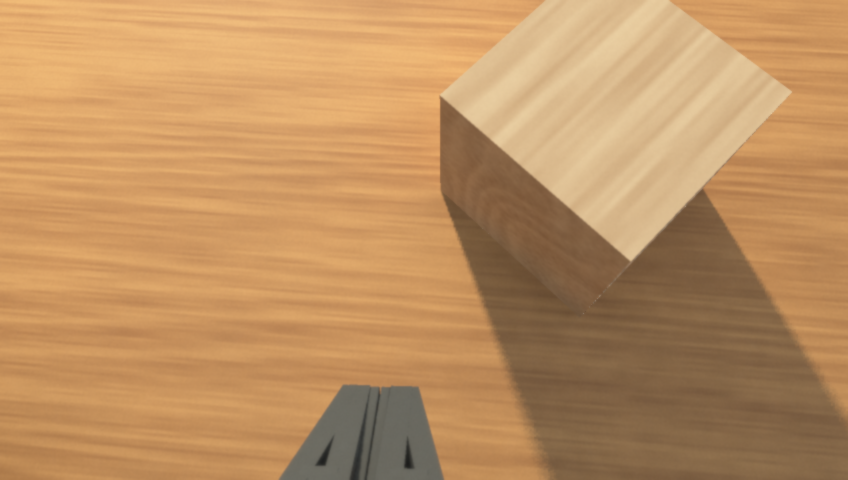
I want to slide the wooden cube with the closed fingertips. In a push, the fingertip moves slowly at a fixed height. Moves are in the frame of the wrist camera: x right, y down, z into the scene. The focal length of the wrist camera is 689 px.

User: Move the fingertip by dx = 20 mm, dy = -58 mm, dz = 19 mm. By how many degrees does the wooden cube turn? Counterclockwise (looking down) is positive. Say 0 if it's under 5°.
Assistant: -28

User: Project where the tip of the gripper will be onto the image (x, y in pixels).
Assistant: [489, 99]

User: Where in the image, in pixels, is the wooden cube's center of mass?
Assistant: [589, 148]

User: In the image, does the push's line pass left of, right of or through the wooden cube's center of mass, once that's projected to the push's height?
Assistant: Left of it
